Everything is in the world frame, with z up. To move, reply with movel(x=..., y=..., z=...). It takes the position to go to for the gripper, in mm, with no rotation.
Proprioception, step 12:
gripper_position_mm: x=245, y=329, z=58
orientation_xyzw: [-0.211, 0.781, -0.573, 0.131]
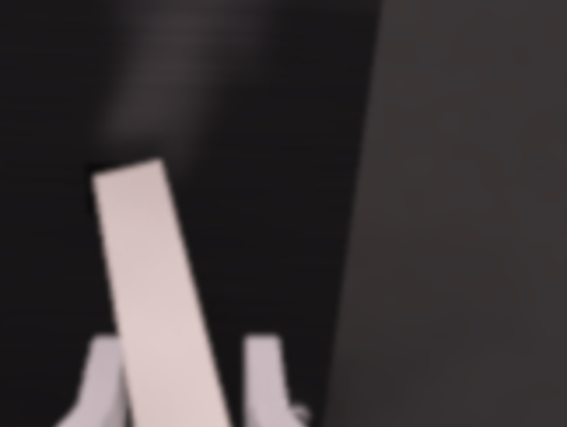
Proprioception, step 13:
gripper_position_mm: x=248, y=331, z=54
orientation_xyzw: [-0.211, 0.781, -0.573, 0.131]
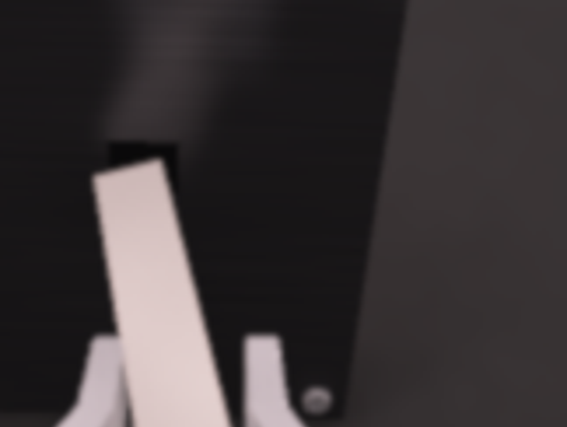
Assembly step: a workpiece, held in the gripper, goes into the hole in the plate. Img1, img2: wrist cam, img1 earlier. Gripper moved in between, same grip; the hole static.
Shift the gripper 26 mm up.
movel(x=248, y=331, z=80)

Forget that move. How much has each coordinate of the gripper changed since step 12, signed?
x=3, y=2, z=-4
